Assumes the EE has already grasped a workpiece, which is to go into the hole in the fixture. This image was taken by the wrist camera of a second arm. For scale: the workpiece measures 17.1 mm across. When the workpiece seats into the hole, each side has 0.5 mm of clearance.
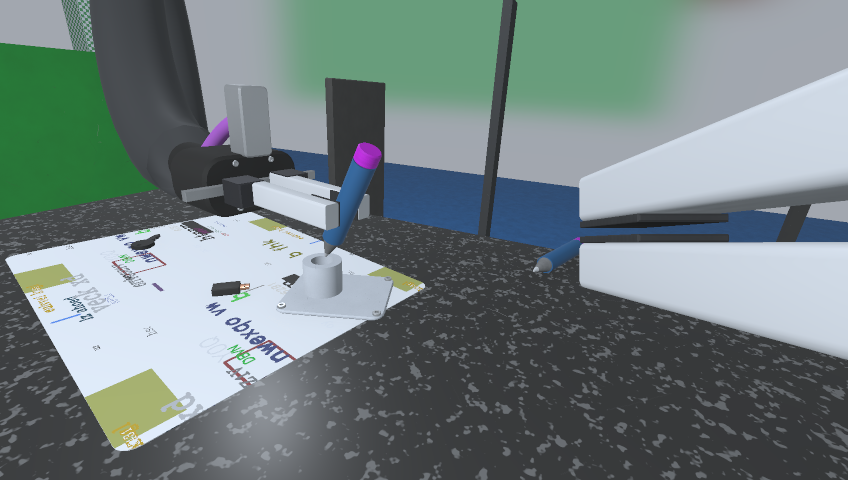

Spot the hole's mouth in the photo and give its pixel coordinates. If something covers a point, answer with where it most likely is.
(322, 260)

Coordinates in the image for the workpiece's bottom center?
(325, 256)

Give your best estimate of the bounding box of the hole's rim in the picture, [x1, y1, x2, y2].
[310, 255, 333, 264]

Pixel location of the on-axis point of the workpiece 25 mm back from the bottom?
(334, 235)

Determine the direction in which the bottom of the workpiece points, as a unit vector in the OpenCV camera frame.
[-0.43, 0.69, 0.58]

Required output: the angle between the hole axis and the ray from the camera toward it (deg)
66

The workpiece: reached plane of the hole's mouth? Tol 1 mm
Yes

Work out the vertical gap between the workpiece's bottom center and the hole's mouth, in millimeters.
1

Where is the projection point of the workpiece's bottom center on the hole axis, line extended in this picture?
(322, 259)

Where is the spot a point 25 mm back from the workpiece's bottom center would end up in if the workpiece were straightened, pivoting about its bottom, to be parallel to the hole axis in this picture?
(324, 227)

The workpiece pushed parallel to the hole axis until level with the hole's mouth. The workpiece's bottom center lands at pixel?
(325, 256)

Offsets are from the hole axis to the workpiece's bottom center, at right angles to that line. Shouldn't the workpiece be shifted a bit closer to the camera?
Yes

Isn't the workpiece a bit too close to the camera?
No

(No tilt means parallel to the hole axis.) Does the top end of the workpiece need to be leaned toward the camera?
No

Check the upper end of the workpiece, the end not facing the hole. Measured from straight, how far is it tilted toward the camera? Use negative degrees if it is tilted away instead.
23°

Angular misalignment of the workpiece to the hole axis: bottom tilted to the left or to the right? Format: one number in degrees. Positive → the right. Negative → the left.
-17

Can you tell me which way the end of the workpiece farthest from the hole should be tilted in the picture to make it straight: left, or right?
Left
